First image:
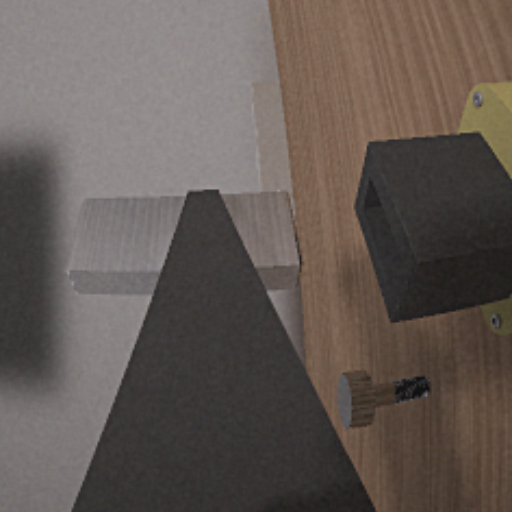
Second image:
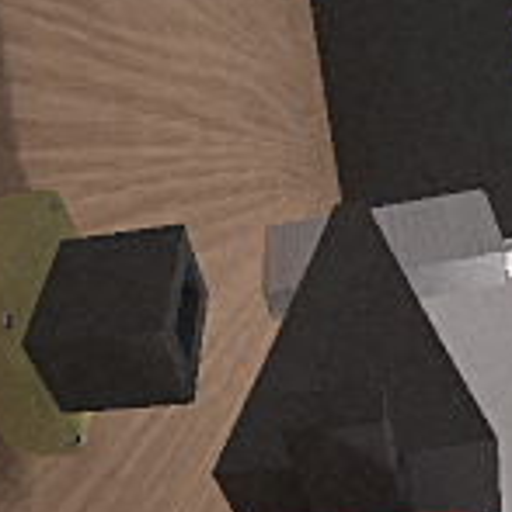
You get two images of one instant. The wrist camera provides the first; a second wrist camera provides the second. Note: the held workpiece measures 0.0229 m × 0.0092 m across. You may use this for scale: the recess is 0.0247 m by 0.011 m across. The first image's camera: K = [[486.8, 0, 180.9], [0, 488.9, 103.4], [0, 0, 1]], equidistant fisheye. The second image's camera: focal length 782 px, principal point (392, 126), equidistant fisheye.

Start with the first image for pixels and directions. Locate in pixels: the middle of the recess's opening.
(380, 230)

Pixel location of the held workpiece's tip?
(294, 237)

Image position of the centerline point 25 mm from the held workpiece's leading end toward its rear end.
(188, 243)

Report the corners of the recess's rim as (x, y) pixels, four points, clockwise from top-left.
(370, 176), (401, 257), (389, 287), (362, 208)

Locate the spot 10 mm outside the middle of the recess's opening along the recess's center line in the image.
(339, 235)

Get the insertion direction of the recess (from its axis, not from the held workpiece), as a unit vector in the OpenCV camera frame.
[1.00, -0.06, -0.05]

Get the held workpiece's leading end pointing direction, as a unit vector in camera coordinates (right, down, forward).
[1.00, -0.05, -0.07]

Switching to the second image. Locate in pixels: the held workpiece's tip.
(267, 273)

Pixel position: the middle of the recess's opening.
(188, 310)

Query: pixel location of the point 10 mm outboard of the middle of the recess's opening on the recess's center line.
(230, 304)

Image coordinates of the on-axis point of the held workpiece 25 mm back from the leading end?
(378, 255)

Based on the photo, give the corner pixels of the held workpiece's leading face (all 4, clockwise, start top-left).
(264, 231), (271, 255), (271, 317), (262, 293)

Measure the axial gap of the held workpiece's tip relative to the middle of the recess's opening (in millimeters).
19

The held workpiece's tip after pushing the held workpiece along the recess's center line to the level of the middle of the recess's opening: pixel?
(184, 284)

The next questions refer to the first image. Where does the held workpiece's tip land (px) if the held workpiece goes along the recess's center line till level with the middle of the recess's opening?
(372, 229)

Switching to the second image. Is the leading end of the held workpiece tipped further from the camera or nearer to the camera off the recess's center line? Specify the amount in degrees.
1° nearer

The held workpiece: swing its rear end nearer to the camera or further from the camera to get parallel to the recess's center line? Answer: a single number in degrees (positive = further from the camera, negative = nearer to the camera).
-1

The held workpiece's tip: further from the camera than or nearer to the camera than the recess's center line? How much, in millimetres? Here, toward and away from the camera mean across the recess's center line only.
0 mm

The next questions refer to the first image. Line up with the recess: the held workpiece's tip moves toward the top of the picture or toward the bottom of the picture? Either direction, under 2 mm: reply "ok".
ok
